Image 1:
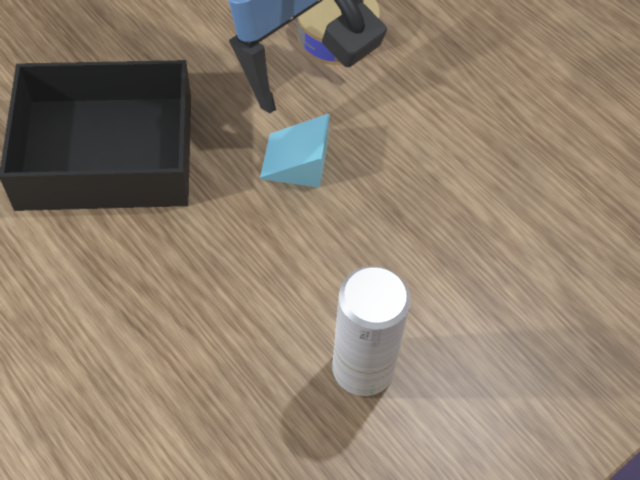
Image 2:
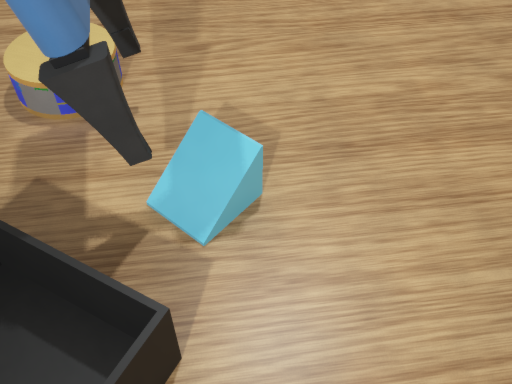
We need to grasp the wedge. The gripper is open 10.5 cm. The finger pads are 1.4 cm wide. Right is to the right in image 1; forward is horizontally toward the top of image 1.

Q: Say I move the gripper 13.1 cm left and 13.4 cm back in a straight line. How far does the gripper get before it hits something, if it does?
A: About 9.3 cm
